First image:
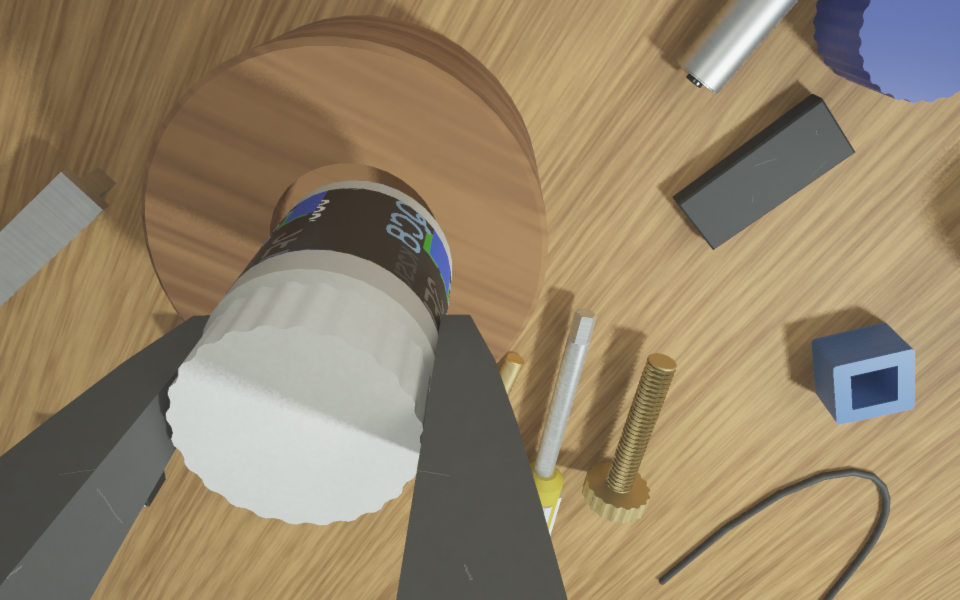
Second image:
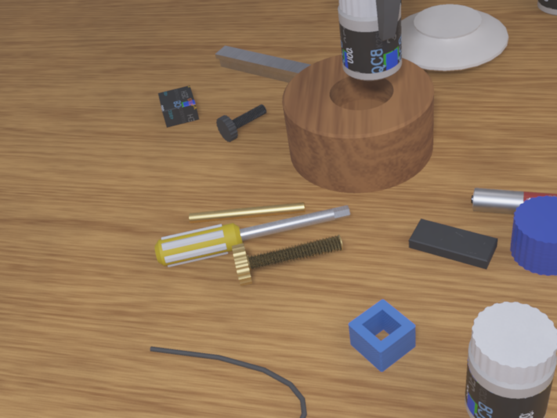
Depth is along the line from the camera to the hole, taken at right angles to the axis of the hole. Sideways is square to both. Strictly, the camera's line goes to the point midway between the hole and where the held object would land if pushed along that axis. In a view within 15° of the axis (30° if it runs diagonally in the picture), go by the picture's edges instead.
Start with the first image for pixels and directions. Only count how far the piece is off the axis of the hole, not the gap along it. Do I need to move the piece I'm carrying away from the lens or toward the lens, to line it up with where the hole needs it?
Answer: I need to move it away from the lens.

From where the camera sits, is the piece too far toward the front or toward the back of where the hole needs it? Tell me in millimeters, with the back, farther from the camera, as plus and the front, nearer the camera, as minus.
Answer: -8 mm

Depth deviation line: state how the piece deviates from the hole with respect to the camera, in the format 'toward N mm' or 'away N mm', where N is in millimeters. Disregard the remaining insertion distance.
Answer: toward 8 mm

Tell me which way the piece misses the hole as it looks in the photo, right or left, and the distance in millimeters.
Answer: Right, 3 millimeters
